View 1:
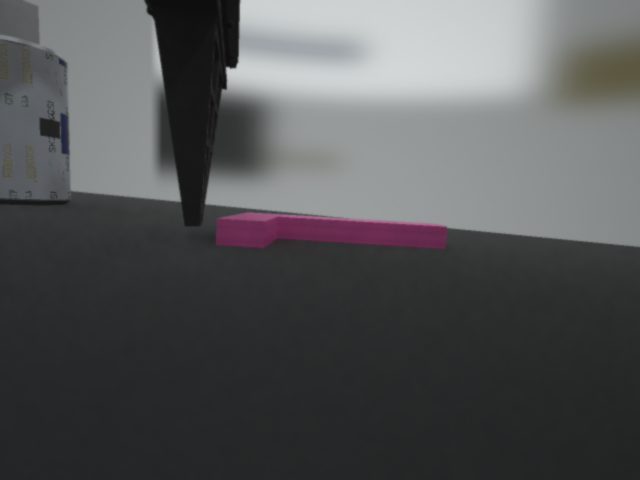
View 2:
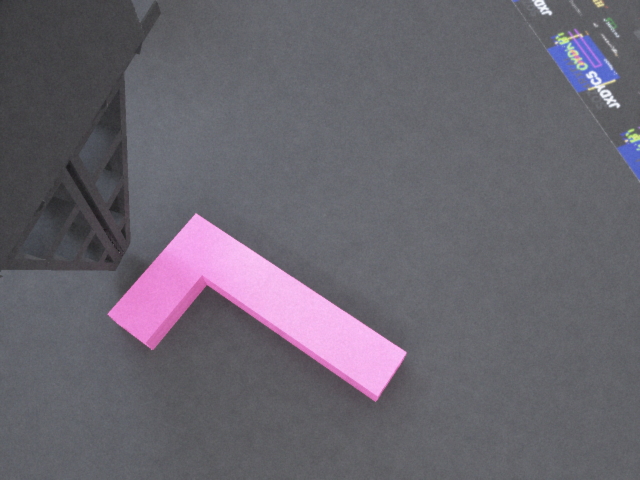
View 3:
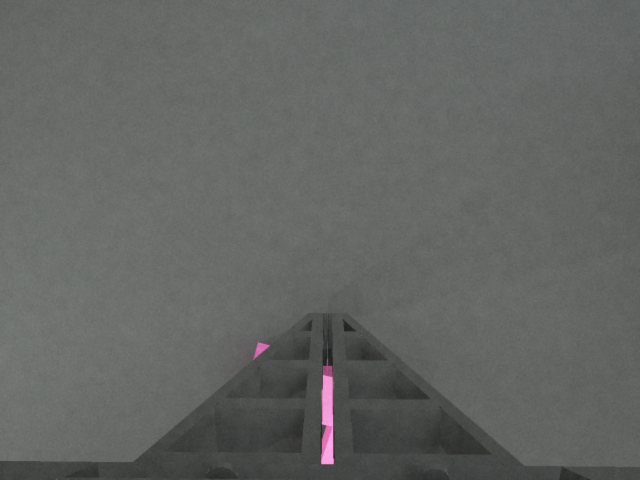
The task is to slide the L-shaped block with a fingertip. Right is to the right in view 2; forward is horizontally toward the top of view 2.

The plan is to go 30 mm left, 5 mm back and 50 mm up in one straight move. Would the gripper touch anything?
No.
